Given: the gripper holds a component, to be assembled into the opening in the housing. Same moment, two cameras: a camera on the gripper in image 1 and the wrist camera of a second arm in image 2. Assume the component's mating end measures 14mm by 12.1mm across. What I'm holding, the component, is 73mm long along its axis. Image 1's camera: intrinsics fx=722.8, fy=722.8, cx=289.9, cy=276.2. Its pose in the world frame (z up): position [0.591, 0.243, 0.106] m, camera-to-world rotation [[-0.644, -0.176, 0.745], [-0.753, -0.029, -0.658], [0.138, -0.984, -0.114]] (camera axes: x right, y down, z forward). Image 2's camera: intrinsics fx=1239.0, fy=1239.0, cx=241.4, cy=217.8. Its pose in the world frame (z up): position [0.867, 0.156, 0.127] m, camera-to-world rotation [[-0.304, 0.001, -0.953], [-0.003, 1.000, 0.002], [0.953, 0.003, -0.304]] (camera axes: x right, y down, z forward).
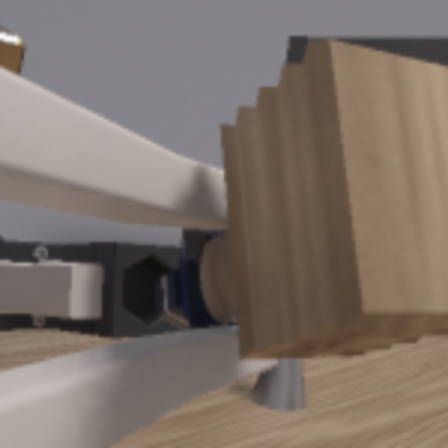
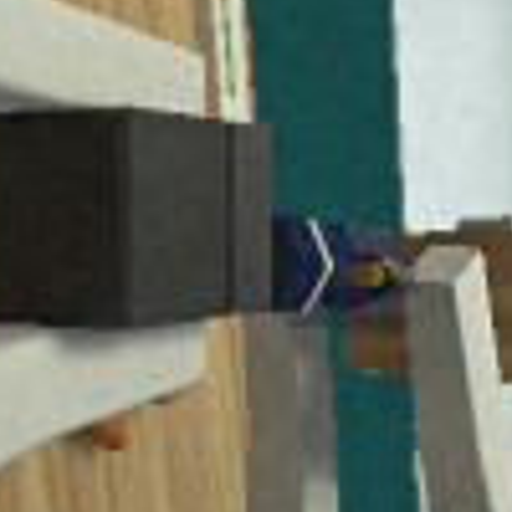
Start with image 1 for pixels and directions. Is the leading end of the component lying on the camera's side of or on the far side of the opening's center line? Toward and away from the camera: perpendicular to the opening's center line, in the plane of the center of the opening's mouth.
Camera's side

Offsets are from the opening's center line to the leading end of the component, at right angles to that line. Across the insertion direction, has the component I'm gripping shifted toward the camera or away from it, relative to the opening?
It has shifted toward the camera.

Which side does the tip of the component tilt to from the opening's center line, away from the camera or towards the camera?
Away

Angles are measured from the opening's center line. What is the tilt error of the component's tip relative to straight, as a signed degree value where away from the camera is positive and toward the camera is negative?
+10°

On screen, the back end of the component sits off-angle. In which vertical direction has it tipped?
Up

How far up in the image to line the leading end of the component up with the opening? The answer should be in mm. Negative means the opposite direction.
1.7

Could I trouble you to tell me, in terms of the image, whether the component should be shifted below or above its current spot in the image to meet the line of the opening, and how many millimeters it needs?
Above, 1.7 mm

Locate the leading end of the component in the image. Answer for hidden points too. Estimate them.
(182, 300)

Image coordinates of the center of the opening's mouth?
(151, 290)

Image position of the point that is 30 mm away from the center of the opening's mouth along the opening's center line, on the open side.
(226, 293)

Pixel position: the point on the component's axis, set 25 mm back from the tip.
(236, 271)

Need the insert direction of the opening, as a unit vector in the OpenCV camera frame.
[-0.66, -0.01, 0.75]

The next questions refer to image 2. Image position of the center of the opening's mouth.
(183, 218)

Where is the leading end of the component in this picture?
(258, 260)

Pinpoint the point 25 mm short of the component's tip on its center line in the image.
(370, 285)

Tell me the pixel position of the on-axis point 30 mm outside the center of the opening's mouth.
(296, 218)

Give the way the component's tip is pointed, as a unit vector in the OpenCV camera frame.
[-0.65, -0.17, -0.74]

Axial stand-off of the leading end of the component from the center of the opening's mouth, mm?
21.9 mm

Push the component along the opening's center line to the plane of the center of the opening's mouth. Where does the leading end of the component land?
(171, 266)

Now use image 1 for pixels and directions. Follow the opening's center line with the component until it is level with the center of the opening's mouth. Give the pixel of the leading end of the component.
(130, 297)
